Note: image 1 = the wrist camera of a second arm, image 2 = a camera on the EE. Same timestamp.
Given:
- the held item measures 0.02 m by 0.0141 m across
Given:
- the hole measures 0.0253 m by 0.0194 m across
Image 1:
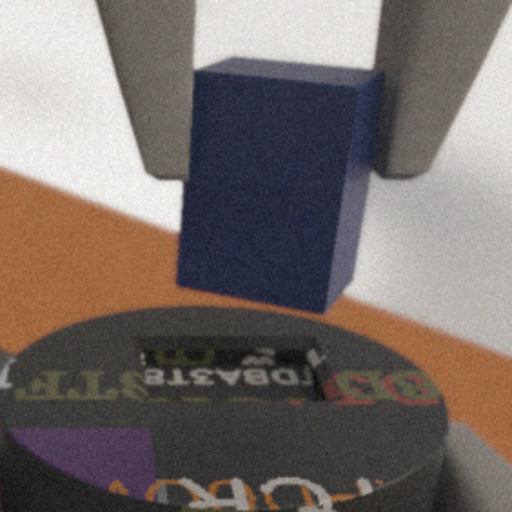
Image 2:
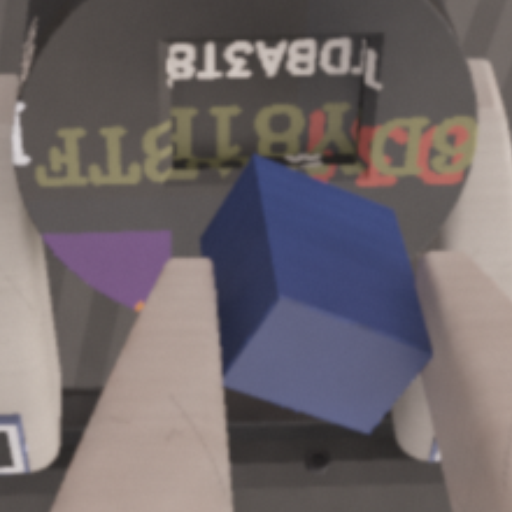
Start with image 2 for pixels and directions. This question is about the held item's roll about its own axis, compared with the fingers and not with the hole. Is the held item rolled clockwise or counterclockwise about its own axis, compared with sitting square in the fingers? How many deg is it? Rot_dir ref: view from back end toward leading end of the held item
27.4° clockwise
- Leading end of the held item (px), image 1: x=265, y=285
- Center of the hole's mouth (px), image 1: x=232, y=366

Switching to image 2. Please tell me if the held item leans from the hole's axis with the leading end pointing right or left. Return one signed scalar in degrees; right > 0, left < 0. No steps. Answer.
-1.2

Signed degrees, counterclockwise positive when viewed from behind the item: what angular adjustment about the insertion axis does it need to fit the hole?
+27.4
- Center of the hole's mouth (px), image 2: x=267, y=112
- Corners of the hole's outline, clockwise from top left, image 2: x=170, y=49, x=371, y=43, x=358, y=171, x=172, y=176
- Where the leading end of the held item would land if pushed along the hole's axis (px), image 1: x=255, y=387
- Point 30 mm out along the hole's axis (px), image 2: x=291, y=254
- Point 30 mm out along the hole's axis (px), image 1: x=249, y=157

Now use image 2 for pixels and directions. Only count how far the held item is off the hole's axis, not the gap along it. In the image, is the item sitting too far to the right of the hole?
Yes

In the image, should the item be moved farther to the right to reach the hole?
No
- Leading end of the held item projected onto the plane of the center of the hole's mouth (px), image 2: x=283, y=155

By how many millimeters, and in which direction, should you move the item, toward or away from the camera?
7.2 mm toward the camera

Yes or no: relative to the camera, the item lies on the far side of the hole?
Yes
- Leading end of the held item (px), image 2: x=295, y=222
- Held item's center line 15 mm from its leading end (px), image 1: x=278, y=170

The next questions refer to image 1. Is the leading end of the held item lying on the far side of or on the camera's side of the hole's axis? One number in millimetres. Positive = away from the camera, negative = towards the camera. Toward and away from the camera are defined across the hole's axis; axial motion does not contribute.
-6.3

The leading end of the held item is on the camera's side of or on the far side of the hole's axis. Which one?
Camera's side
